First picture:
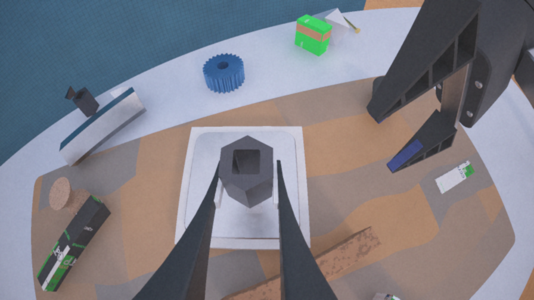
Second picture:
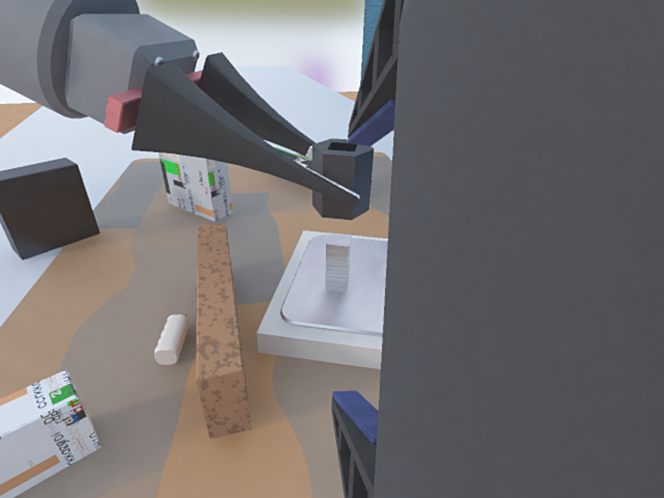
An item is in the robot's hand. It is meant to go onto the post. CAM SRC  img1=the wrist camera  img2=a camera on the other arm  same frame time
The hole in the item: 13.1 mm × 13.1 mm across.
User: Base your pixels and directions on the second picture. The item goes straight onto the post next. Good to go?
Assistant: Yes. It's lined up and straight, so guide it straight on.
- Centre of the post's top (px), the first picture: x=252, y=194
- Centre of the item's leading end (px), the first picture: x=250, y=184
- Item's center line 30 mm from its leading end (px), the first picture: x=246, y=163
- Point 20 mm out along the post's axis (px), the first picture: x=250, y=184
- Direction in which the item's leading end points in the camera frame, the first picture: [0.00, 0.48, 0.88]
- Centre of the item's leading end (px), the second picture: x=340, y=208
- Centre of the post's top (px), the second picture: x=339, y=239
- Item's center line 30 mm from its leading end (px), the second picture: x=342, y=151
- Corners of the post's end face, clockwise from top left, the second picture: x=329, y=232, x=352, y=235, x=349, y=246, x=325, y=244
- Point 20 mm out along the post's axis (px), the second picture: x=340, y=205
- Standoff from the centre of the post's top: 19 mm
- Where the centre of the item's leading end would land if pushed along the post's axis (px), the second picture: x=339, y=239
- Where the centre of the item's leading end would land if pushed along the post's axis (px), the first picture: x=252, y=194
